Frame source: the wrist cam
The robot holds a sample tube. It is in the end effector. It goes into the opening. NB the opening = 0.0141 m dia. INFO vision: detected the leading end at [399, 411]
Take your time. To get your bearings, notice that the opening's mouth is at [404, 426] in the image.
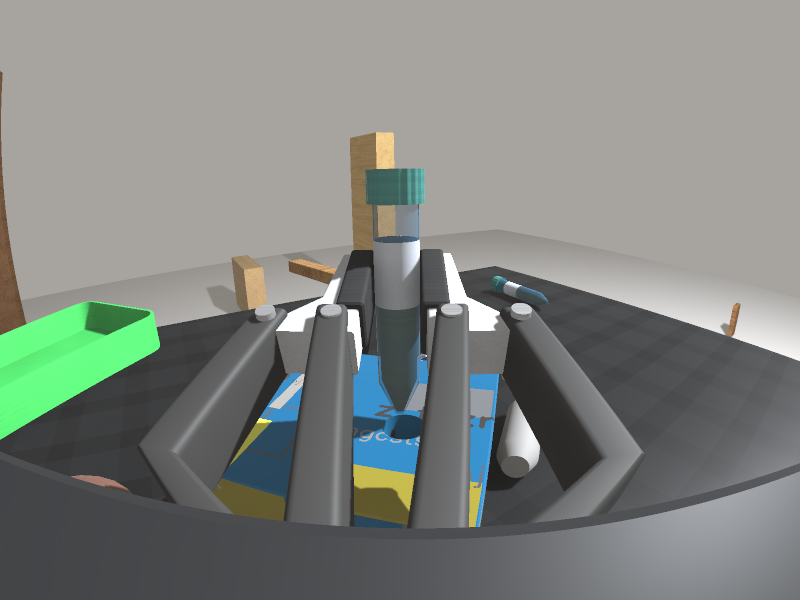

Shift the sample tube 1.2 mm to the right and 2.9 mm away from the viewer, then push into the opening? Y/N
No. That move goes the wrong way. Move the sample tube 1.2 mm to the right and 2.9 mm toward the viewer. Then push it straight in.
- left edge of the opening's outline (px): [381, 426]
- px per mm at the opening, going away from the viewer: 1.8
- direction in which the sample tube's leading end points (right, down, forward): [0.02, 0.95, 0.30]
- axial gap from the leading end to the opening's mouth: 3.9 mm
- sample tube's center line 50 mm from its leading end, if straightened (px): [396, 256]
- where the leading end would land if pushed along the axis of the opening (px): [400, 421]
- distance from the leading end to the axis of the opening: 3.1 mm
